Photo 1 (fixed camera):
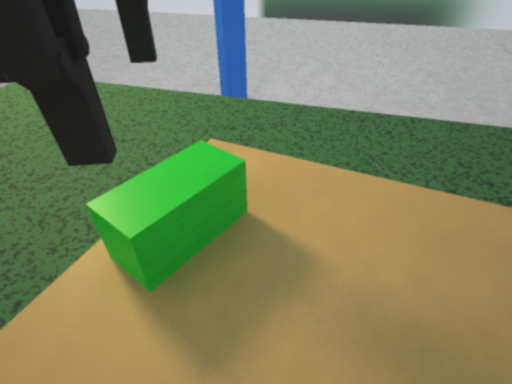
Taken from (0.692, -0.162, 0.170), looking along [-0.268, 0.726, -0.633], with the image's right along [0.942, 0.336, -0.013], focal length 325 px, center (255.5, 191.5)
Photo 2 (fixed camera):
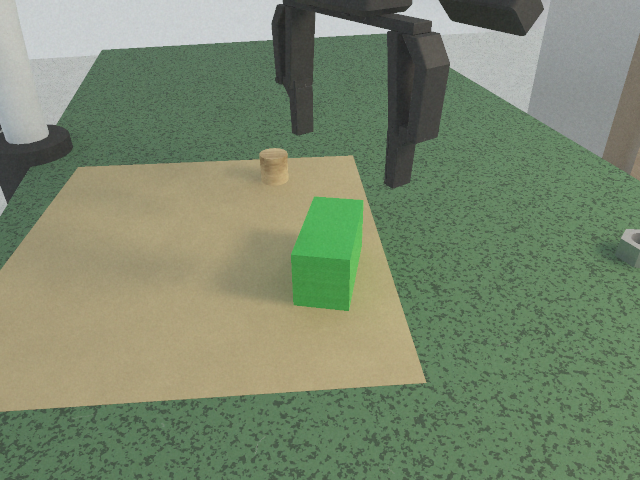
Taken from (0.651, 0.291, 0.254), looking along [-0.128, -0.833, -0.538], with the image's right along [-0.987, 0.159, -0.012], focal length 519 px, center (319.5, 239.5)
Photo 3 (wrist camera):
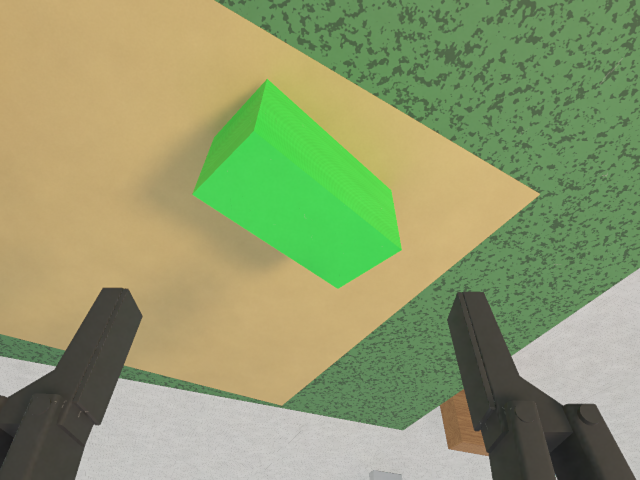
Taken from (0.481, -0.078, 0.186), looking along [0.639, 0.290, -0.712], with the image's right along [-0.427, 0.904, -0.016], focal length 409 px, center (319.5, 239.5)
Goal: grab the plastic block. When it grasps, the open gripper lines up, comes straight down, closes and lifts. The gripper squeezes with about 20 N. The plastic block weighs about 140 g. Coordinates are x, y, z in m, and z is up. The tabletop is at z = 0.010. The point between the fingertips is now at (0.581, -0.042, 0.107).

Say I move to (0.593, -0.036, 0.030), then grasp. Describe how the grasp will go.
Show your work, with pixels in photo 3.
Open fingertips: (199, 187) and (411, 189)
Their height above the table: 0.020 m
Way in: clear.
The fingers overlap it by 0.025 m from their tips.
Width at the pads: 0.072 m
Once gripped, the pads press on it about 15° from head-on.
Weight: about 140 g
Center of mass: (305, 192), 0.001 m horizontally from the middle of where it's gripped
The pads can hold that.
Answer: It's held firmly, and lifts cleanly.

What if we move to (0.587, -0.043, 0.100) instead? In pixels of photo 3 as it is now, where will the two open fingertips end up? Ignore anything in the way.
(136, 294) and (432, 297)

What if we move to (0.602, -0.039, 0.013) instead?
(196, 179) and (391, 180)

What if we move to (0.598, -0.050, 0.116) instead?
(93, 344) and (403, 348)

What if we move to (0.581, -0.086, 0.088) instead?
(12, 218) and (325, 220)
